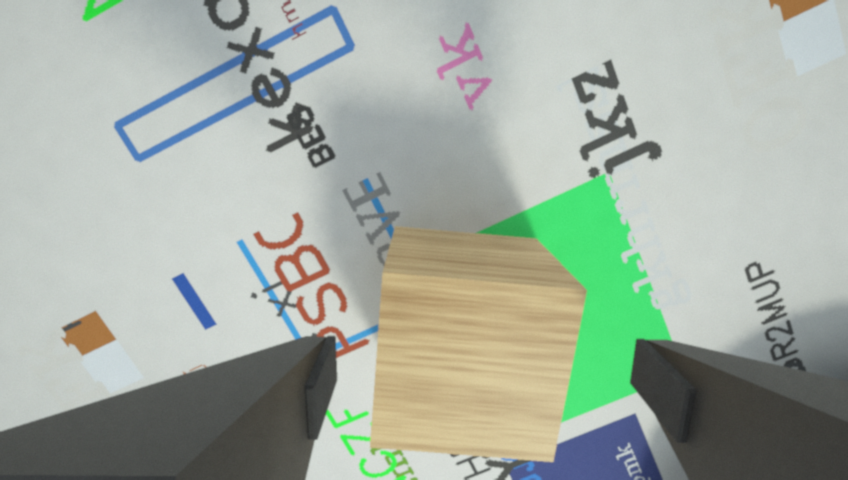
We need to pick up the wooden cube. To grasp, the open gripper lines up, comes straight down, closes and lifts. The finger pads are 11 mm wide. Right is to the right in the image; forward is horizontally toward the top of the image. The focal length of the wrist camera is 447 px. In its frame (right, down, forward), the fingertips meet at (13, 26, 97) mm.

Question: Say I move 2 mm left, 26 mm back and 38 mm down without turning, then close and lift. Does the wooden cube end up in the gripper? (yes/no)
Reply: yes

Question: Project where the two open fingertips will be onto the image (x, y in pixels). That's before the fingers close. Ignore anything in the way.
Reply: (356, 372) and (561, 374)

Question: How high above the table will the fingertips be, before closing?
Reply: 25 mm
